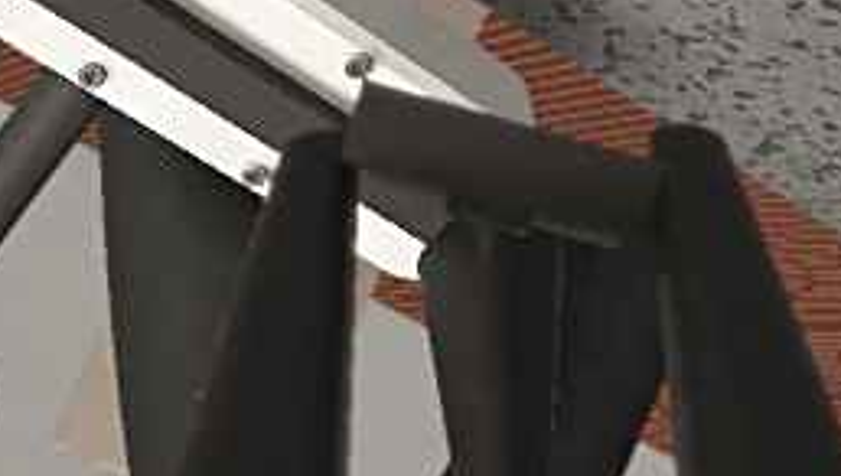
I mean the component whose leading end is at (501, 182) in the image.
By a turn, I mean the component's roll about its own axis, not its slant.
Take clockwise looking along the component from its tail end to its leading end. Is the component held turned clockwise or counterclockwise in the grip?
Clockwise
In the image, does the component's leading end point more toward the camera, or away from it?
Away
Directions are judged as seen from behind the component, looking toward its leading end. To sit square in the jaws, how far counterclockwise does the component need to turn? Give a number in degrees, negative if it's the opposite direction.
+16.9
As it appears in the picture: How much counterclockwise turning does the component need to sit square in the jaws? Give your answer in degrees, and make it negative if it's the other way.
+16.9
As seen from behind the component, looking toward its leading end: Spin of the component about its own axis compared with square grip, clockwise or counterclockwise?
Clockwise
